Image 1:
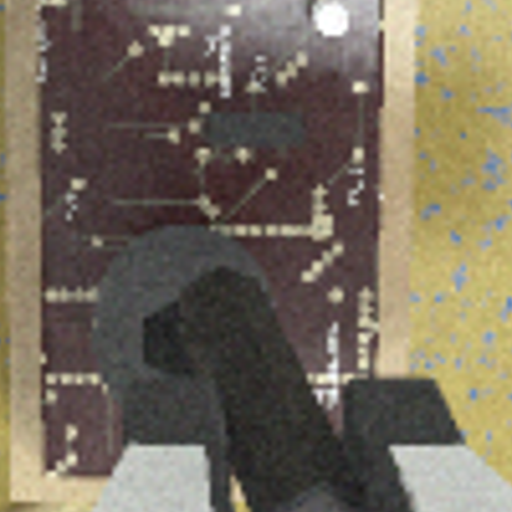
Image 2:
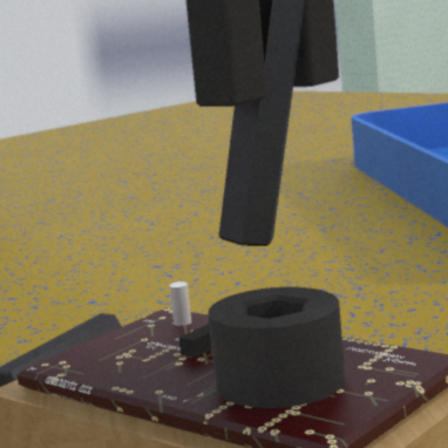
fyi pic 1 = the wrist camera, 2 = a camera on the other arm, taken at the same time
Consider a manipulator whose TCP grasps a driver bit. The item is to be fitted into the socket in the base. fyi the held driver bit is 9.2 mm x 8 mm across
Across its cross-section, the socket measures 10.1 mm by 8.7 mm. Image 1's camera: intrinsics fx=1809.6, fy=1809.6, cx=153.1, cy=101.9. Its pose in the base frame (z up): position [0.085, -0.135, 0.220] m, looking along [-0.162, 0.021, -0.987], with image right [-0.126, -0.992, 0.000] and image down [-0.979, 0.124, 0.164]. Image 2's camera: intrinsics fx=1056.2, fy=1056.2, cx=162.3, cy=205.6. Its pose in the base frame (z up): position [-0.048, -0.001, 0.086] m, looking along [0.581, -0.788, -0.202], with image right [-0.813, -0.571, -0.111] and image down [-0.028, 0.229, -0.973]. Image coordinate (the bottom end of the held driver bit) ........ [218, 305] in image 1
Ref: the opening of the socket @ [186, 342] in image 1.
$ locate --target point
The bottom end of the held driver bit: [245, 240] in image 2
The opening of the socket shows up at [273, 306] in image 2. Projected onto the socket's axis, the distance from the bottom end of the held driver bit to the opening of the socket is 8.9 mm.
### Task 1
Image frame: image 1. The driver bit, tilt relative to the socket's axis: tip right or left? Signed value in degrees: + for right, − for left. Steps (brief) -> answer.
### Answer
Tip at [218, 305]
30 mm back along its center line: [285, 455]
If it were straight, that would be at [231, 404]
The difference has a component of 49.1 px right
At about 12.03 px/mm, that's 49.1 / 12.03 = 4.1 mm
Its tail end leans asin(4.1 / 30) = 8° that way, so its tip points left
So: -8
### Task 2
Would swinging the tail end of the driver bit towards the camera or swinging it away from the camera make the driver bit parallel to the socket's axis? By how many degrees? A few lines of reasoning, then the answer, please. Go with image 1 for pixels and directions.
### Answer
If it were straight, the driver bit would be seen about 16° from end-on
It's seen about 27° from end-on
Its tail end leans 27 - 16 = 11° away from the camera, so its tip points towards the camera
So: Towards, 11 deg
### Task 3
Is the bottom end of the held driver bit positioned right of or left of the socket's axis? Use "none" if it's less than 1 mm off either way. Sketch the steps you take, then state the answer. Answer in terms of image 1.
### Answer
Tip at [218, 305], socket at [186, 342]
Gap along the axis ≈ 8.9 mm
Pushed straight in, it lands at [215, 281]
Its miss has a component of 35.2 px right
Scale that way ≈ 9.59 px/mm
Offset = 35.2 / 9.59 = 3.7 mm
So: Right
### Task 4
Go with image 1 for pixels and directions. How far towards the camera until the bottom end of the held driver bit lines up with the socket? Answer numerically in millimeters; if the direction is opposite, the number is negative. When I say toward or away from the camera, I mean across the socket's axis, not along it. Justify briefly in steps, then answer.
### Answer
Image 1: tip at [218, 305], socket at [186, 342]
Image 2: tip at [245, 240], socket at [273, 306]
Let g be the gap along the axis, d the offset away from image 1's camera, and s the offset to the right in image 1
s ≈ 3.7 mm
In image 1 it looks -3.4 mm out along the axis: 0.29 g + 0.96 d - 0.03 s = -3.4
In image 2 it looks 10.4 mm out along the axis: 0.95 g - 0.16 d + 0.25 s = 10.4
Solving: g = 8.9 mm, d = -6.1 mm
So: -6.1
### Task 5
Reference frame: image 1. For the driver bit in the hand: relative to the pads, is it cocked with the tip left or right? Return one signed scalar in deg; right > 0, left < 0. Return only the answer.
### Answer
-9
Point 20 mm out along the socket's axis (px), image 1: [189, 405]
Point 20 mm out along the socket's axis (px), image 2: [260, 175]
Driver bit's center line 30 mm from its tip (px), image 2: [270, 44]
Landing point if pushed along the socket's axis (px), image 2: [251, 295]
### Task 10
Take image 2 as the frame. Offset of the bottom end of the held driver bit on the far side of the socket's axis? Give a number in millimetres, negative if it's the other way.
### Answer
6.5
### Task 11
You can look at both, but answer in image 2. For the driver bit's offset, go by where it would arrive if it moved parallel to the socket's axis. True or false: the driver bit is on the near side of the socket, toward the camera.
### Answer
False
